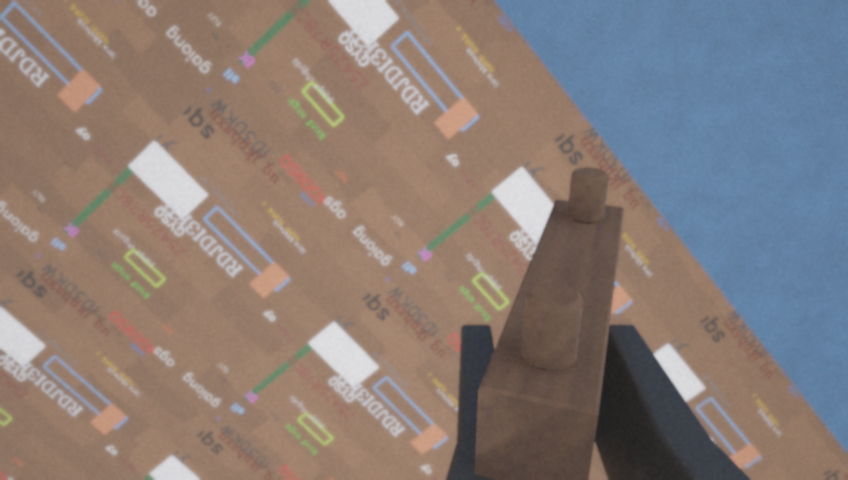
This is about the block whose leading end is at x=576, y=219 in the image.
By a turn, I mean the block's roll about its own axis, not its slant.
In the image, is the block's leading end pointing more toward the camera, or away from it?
Toward
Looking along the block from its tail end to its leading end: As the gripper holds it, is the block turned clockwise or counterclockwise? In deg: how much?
18.6 deg counterclockwise
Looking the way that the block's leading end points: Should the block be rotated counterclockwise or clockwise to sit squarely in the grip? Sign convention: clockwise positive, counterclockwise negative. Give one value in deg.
18.6
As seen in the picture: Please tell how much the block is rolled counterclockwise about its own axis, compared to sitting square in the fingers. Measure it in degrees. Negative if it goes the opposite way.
-18.6
